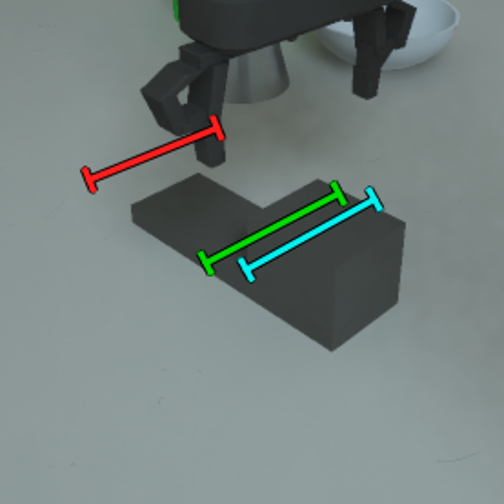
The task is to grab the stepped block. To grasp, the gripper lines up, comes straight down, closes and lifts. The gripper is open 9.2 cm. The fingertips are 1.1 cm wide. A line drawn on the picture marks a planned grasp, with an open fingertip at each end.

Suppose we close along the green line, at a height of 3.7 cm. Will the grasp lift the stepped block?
Yes
